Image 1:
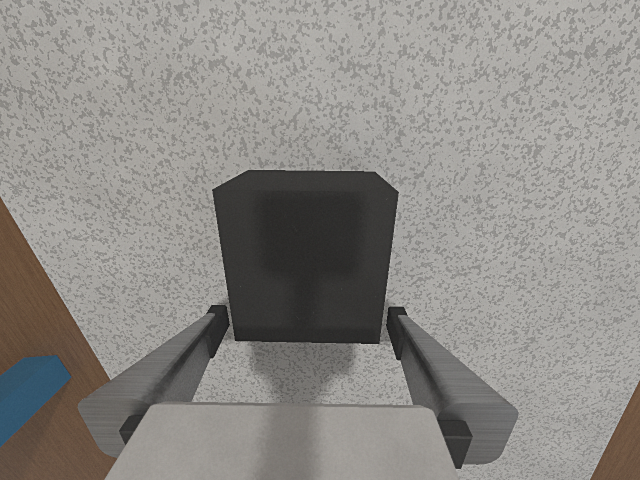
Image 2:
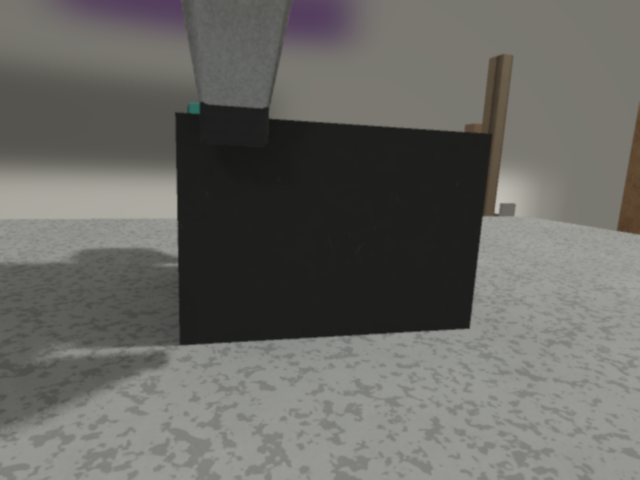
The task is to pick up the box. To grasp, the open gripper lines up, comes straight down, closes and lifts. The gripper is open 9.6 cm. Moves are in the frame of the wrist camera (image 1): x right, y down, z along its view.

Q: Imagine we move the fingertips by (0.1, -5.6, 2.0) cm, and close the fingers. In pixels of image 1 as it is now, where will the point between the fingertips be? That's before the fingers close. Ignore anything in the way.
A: (309, 225)

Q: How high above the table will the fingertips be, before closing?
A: 1.5 cm

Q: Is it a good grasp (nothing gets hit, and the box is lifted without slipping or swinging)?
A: Yes

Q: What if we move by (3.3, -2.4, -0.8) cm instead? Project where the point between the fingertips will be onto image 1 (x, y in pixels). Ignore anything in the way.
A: (364, 278)

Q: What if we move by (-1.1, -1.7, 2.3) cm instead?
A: (293, 282)

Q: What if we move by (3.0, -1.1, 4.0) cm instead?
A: (350, 286)

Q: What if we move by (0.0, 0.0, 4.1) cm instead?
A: (309, 300)
